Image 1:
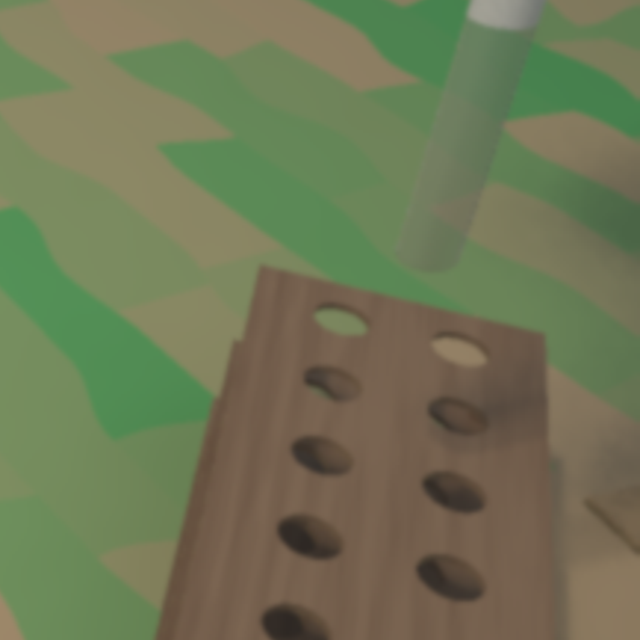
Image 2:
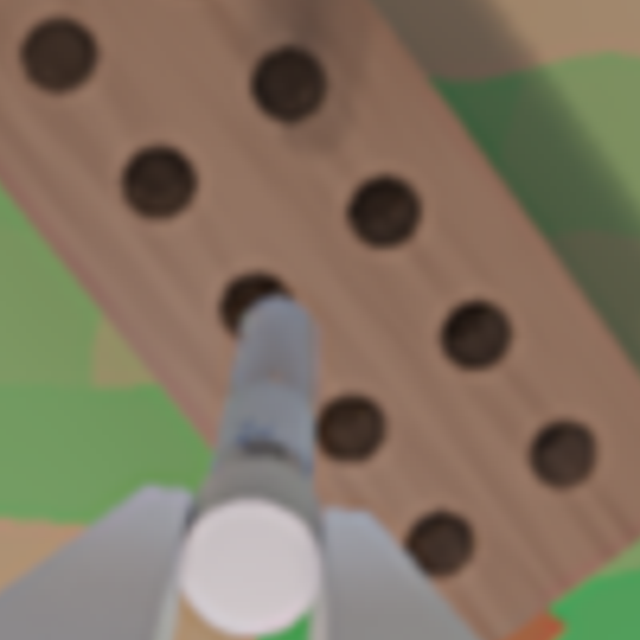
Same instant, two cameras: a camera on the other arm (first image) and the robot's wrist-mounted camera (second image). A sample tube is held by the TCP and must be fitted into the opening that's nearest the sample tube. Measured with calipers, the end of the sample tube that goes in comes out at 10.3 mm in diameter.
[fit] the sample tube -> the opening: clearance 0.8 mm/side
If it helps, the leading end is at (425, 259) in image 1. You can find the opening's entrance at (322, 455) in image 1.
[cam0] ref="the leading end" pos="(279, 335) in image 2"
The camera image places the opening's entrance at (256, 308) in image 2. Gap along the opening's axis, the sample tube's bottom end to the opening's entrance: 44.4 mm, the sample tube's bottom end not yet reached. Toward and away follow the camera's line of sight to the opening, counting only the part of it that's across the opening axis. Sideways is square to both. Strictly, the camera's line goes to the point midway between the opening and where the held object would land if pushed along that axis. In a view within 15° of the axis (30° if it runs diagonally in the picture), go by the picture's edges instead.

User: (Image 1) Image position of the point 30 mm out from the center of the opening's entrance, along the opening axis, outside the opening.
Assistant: (374, 334)
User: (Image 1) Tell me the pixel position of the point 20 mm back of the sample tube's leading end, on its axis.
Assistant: (458, 156)
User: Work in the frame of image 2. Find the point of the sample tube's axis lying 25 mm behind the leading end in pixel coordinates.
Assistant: (273, 383)
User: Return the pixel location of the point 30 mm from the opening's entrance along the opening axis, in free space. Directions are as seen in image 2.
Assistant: (270, 355)
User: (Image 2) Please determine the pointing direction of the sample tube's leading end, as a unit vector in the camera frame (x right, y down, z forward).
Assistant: [0.03, -0.29, 0.96]
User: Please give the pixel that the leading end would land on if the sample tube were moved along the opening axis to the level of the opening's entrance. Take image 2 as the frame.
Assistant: (256, 268)
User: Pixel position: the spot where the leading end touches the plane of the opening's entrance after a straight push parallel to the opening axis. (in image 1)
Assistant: (343, 445)
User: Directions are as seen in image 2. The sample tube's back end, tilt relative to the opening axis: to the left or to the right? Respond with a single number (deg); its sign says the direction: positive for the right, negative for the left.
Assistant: -6
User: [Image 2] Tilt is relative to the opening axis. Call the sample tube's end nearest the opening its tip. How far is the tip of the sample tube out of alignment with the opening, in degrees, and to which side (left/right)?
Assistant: 6 degrees, right
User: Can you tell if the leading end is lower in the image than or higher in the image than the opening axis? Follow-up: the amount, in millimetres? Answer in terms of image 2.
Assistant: 6.3 mm higher
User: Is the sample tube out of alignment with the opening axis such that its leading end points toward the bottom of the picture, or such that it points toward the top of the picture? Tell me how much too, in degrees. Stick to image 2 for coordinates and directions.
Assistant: 0°
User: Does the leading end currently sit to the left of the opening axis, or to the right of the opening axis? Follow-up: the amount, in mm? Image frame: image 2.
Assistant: 0.0 mm
